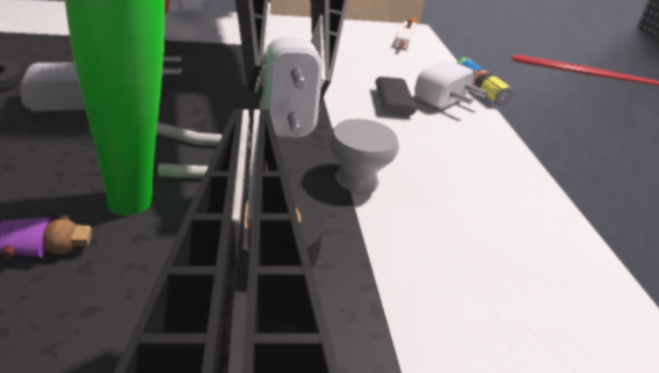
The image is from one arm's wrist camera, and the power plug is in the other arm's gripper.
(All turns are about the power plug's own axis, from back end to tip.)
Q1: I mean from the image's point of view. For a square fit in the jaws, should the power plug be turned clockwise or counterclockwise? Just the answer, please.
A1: clockwise

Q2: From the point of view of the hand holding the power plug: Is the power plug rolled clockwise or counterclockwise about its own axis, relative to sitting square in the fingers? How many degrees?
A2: 10° clockwise

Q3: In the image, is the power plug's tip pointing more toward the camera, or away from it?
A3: toward

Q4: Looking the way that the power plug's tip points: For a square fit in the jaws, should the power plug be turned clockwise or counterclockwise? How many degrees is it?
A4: 10° counterclockwise

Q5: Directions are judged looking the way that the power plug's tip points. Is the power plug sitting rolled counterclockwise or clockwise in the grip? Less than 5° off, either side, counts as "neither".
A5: clockwise
